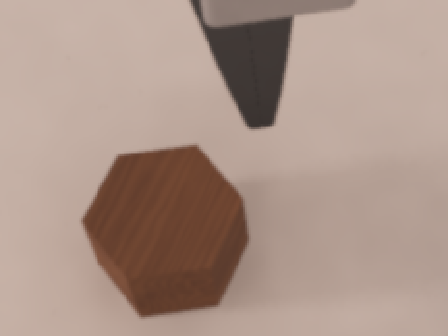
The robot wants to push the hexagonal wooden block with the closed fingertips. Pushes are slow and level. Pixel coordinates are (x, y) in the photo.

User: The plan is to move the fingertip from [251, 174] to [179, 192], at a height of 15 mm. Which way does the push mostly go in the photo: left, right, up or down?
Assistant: left

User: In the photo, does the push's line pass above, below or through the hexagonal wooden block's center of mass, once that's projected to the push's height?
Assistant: Above it

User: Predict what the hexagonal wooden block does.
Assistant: It slides, and turns counterclockwise by about 25° (seen from above).
